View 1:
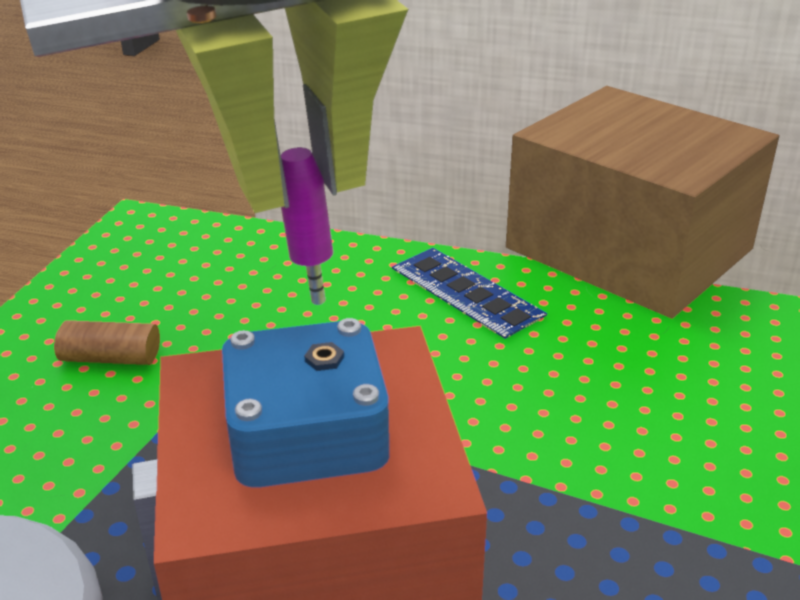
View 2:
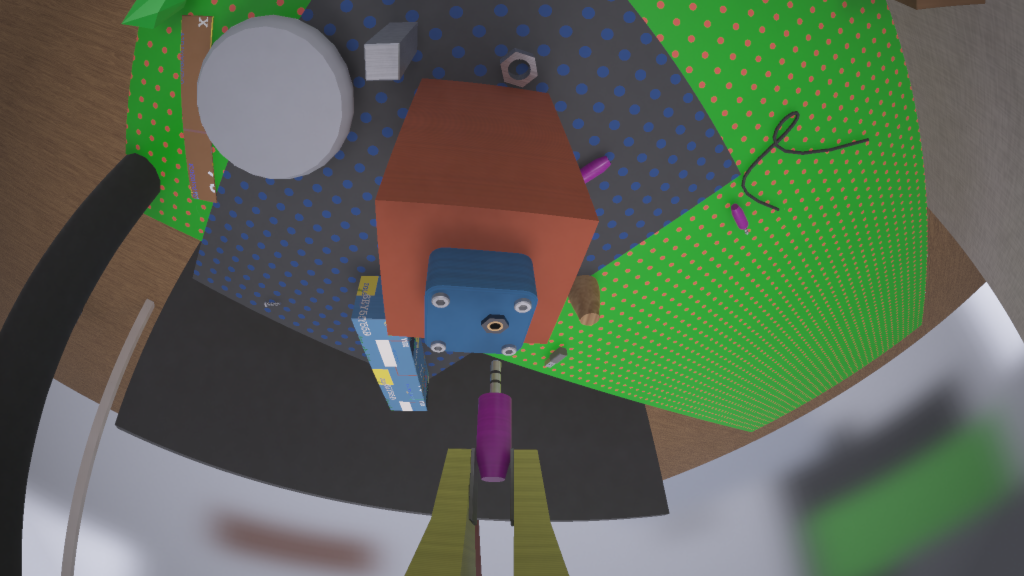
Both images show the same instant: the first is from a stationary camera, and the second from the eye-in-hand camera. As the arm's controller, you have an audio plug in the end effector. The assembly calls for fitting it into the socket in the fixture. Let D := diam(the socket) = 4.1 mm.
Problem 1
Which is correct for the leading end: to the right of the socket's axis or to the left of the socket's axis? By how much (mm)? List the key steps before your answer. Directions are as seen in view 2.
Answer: Leading end at [496, 361], socket at [495, 326]
Gap along the axis ≈ 15.2 mm
Pushed straight in, it lands at [494, 325]
Its miss has a component of 0.9 px to the left
Scale that way ≈ 2.81 px/mm
Offset = 0.9 / 2.81 = 0.3 mm
Answer: Left, 0.3 mm
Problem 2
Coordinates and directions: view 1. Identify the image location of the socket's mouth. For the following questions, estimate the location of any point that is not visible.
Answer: [324, 353]
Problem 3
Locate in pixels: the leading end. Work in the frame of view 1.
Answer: [318, 302]
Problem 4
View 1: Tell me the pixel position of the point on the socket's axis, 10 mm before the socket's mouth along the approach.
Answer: [321, 320]
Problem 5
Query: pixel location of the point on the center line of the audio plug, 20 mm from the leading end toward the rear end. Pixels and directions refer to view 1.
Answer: [307, 232]
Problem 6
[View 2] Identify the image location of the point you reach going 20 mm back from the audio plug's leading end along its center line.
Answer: [494, 417]
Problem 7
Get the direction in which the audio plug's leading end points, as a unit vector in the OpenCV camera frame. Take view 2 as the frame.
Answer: [0.00, -0.75, 0.66]
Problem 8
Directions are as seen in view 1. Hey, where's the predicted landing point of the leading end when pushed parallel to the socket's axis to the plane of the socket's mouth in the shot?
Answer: [322, 351]
